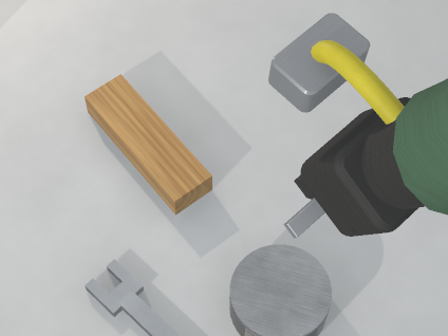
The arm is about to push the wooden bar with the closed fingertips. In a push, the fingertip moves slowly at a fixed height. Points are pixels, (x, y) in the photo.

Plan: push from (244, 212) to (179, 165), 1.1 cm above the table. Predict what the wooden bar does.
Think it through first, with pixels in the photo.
In the photo, it goes mostly left.
The center of mass is at (147, 142).
The push's line passes through the center of mass.
Pushing left, through the center of mass, slides it with almost no turn.
Answer: It slides along with almost no turn.
